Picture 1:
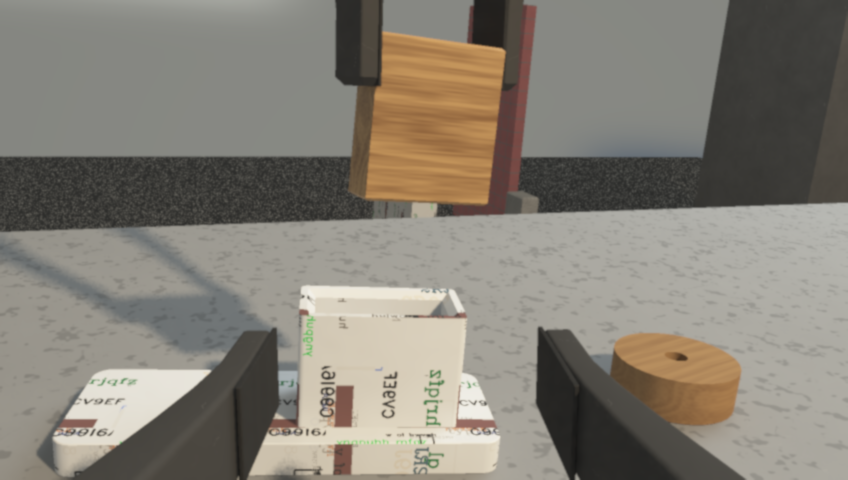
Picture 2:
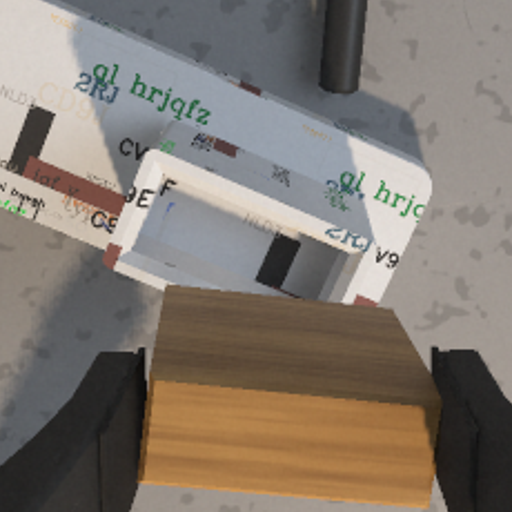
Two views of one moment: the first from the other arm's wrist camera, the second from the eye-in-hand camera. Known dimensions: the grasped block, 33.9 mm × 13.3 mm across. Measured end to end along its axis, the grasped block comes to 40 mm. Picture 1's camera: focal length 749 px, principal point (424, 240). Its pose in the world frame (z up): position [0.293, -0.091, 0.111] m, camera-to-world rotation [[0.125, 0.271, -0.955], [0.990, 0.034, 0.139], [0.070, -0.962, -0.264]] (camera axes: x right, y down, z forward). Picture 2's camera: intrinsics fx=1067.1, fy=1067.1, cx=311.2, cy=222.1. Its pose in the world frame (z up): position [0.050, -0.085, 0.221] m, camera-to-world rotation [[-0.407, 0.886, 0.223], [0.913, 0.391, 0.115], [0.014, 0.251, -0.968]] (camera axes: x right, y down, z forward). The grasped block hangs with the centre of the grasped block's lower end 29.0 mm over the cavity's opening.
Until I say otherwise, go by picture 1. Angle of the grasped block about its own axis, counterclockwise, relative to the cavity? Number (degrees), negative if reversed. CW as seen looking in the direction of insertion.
16
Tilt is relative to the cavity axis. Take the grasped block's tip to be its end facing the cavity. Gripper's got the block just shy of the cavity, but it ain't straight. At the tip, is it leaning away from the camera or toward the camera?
Toward
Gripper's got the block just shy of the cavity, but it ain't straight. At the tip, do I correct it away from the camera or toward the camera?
Away
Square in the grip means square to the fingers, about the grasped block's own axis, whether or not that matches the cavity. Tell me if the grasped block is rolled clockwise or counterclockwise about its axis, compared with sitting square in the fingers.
clockwise
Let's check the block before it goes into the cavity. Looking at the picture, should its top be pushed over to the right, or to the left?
Left
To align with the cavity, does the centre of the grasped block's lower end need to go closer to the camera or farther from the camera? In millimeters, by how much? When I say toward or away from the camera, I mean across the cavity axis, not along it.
farther, 1 mm
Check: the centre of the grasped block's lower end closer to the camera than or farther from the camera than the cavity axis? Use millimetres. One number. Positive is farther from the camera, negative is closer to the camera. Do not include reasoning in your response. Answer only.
-1
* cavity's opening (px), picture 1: (381, 301)
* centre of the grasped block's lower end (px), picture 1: (418, 199)
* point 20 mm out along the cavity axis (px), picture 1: (385, 230)
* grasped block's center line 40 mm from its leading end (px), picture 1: (434, 42)
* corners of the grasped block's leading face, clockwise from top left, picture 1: (351, 193), (463, 198), (483, 205), (367, 200)
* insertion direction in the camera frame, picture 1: [-0.07, 0.96, 0.26]
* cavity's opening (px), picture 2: (240, 254)
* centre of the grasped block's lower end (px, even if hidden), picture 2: (274, 337)
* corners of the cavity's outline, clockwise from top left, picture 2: (161, 175), (350, 256), (315, 330), (129, 253)
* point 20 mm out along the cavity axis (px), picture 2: (233, 290)
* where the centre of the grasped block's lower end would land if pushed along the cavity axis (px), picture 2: (277, 279)
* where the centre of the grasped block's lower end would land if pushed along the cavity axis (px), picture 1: (410, 304)
